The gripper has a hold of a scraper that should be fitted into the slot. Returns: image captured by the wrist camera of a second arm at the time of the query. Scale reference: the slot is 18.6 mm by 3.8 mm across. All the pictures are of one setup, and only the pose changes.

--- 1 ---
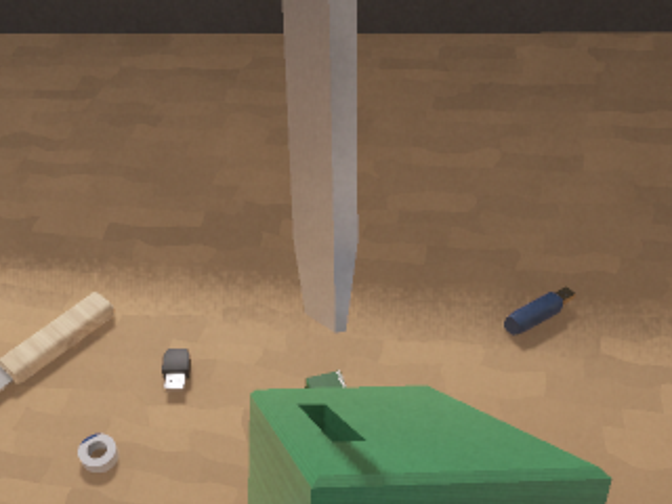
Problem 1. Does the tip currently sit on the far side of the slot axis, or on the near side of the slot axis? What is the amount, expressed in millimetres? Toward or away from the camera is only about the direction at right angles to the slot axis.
5.3 mm to the near side

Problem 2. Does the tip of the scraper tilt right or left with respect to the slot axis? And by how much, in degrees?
5.1° right
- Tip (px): (323, 321)
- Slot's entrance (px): (328, 420)
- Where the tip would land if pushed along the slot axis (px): (317, 431)
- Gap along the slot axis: 12.0 mm

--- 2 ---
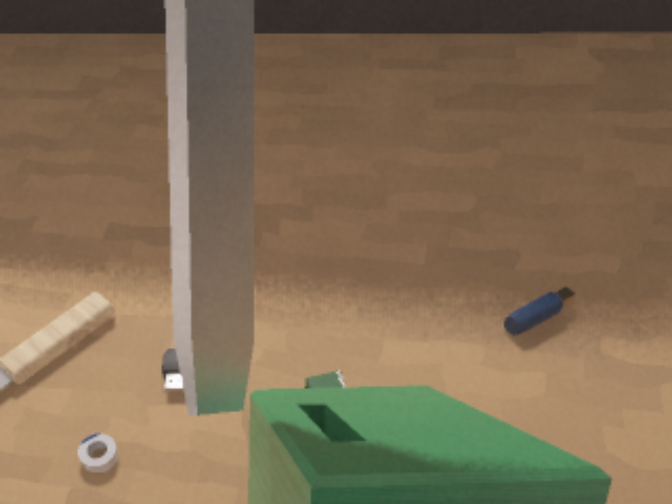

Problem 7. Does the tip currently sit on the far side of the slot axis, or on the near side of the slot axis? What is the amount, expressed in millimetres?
3.1 mm to the near side

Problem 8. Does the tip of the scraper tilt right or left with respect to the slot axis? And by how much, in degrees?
1.6° right
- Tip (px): (218, 412)
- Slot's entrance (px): (328, 420)
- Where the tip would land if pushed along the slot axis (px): (218, 425)
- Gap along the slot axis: 1.5 mm

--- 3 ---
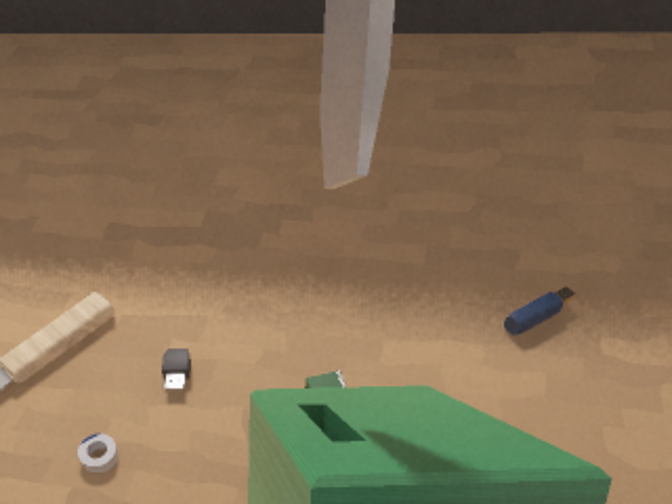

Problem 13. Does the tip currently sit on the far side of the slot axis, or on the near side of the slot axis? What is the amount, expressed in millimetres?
0.0 mm

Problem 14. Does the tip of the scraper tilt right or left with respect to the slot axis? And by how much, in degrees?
0.0°
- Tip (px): (344, 183)
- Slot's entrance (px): (328, 420)
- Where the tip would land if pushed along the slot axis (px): (328, 420)
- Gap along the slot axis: 25.6 mm
